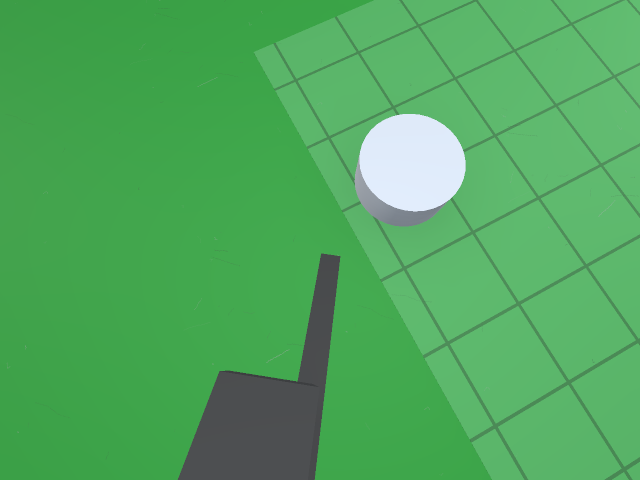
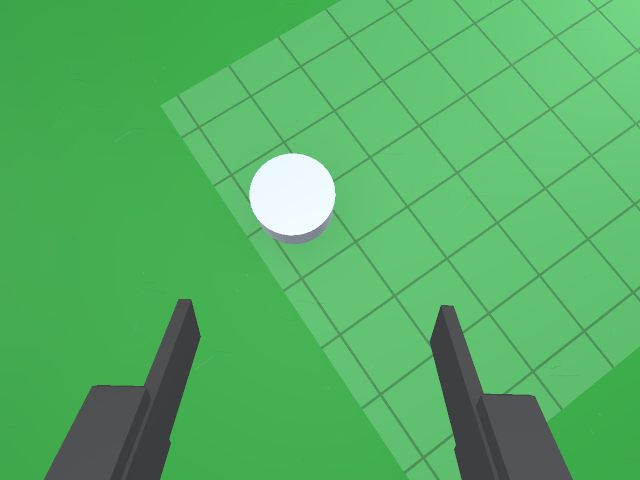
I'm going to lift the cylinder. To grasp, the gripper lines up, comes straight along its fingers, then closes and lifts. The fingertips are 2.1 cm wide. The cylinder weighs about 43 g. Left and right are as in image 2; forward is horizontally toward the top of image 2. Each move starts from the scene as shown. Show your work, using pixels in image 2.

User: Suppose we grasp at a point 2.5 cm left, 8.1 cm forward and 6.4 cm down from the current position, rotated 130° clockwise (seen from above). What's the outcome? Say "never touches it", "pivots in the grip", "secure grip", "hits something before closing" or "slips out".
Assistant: Open fingertips: [218, 233] and [322, 124]
Their height above the table: 2.7 cm
Way in: clear.
The fingers overlap it by 0.6 cm from their tips.
They meet a corner or a slope.
That's too steep for friction to hold.
Answer: slips out

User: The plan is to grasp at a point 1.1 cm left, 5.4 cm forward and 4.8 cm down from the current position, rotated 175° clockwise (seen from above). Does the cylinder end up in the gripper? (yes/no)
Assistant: Open fingertips: [208, 219] and [378, 210]
Their height above the table: 4.3 cm
Way in: clear.
Between the pads: nothing. They close 1.4 cm to the side of it.
Answer: no

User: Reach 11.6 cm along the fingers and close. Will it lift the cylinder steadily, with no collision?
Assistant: Open fingertips: [246, 168] and [392, 172]
Their height above the table: 1.7 cm
Way in: clear.
The fingers overlap it by 2.4 cm from their tips.
Width at the pads: 4.8 cm
Once gripped, the pads press on it head-on.
Weight: about 43 g
Center of mass: [293, 200]
The pads can hold that.
Answer: Yes

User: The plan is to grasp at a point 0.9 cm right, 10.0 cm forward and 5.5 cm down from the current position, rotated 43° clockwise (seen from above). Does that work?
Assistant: Open fingertips: [277, 88] and [390, 190]
Their height above the table: 3.7 cm
Way in: clear.
Between the pads: nothing. They close 0.7 cm to the side of it.
Answer: No.

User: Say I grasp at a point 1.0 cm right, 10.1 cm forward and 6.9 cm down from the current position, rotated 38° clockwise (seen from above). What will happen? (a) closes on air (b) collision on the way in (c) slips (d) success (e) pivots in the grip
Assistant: Open fingertips: [277, 104] and [392, 192]
Their height above the table: 2.3 cm
Way in: clear.
The fingers overlap it by 1.5 cm from their tips.
They meet a corner or a slope.
That's too steep for friction to hold.
Answer: c
